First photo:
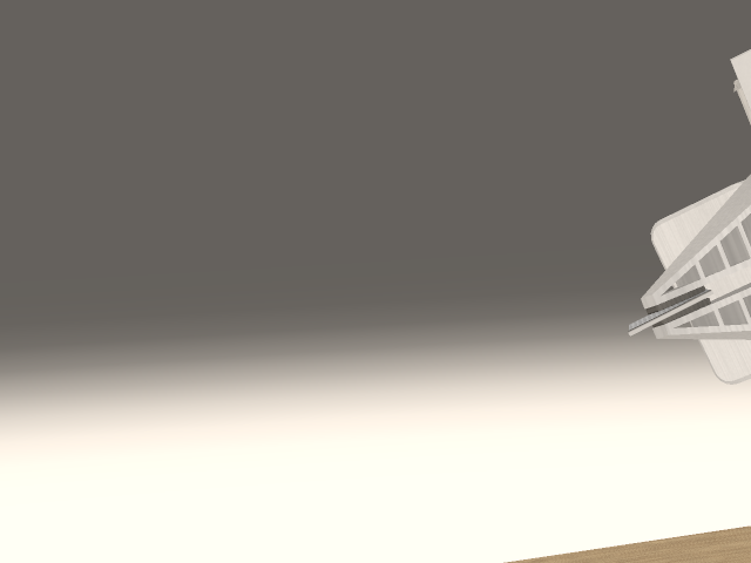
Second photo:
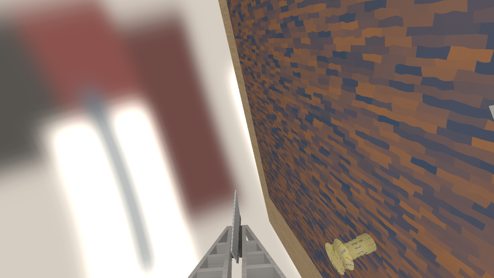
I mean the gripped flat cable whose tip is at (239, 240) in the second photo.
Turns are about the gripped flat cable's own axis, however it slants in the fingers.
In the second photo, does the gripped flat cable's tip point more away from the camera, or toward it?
away

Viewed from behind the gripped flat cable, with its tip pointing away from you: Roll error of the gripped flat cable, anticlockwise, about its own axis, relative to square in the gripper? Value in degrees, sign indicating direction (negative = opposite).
-6

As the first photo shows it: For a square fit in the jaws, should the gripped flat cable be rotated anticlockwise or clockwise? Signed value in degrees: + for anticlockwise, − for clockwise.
-6

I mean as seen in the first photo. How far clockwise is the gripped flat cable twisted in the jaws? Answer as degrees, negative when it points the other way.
-6

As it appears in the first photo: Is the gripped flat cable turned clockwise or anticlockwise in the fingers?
anticlockwise
